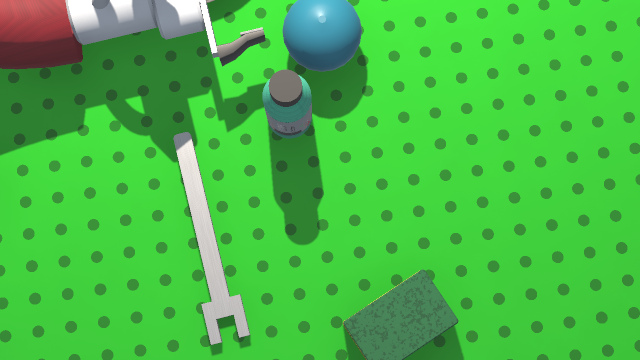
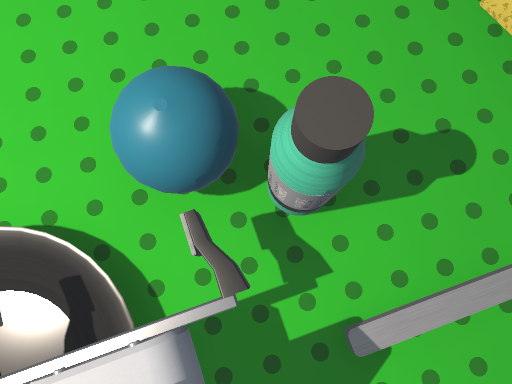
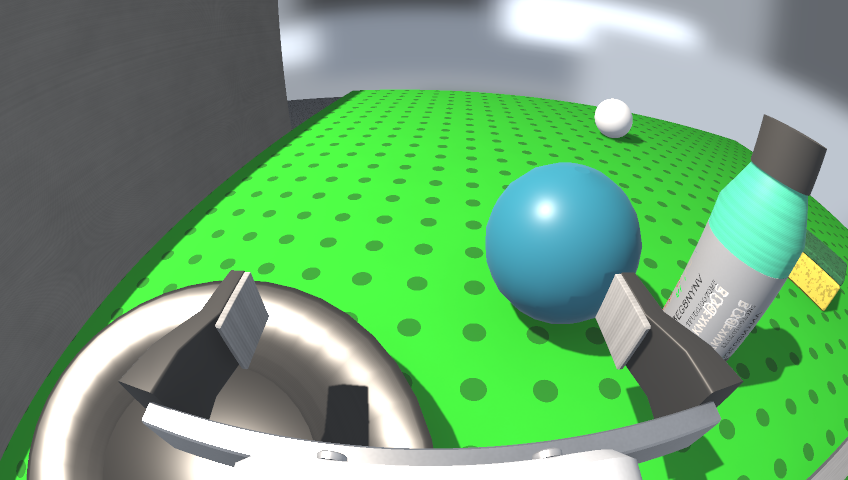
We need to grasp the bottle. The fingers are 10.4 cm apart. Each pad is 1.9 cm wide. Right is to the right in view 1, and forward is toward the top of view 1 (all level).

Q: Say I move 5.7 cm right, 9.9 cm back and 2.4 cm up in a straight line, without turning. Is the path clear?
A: No.
